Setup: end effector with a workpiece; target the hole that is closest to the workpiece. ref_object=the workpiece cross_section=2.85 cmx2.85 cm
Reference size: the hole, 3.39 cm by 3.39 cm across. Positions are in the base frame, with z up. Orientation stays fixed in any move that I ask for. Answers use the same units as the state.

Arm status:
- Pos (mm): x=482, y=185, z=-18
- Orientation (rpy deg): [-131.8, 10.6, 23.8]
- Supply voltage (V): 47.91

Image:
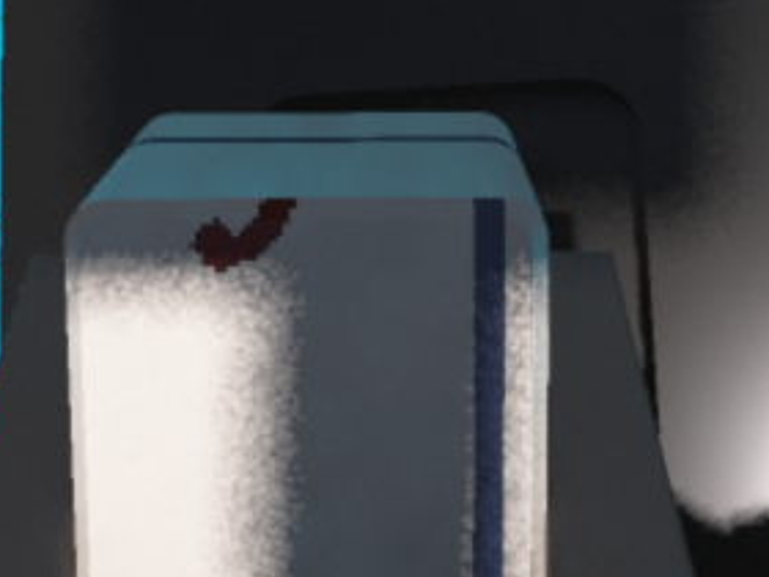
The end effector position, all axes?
x=482, y=185, z=-18
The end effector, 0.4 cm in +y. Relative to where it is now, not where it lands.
x=0, y=4, z=0
